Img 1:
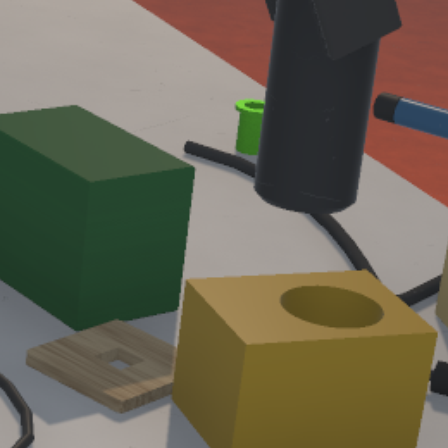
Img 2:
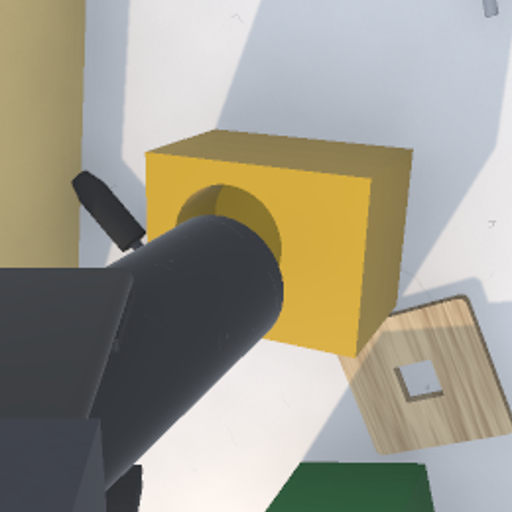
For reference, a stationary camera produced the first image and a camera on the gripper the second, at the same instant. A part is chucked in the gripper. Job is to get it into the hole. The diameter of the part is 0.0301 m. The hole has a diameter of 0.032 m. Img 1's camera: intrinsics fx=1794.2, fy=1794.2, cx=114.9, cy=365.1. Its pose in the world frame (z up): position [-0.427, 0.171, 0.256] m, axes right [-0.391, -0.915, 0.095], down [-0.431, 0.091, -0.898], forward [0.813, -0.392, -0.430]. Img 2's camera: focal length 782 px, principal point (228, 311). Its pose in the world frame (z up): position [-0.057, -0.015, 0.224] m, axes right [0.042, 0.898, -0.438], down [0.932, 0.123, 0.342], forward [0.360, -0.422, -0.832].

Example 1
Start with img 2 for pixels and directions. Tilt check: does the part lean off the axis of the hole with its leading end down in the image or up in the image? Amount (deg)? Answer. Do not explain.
2° up

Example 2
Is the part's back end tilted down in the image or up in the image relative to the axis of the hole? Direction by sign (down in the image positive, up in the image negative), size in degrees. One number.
2

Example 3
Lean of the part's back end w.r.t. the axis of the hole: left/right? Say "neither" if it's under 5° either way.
neither

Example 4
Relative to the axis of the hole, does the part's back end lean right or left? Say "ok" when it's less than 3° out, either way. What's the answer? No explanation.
ok

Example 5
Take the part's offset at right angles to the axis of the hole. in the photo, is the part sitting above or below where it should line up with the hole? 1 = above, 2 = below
1

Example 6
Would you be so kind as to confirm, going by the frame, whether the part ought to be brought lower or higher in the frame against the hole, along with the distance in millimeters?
Lower, 4.8 mm
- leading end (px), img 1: (304, 199)
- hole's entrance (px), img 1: (331, 306)
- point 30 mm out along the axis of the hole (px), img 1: (346, 215)
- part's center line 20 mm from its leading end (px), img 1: (313, 133)
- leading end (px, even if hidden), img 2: (223, 278)
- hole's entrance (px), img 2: (226, 243)
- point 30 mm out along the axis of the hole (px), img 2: (171, 277)
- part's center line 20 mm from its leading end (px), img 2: (178, 313)
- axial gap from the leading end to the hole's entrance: 37.6 mm
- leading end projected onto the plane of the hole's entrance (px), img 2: (288, 234)
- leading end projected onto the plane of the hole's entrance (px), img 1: (286, 316)
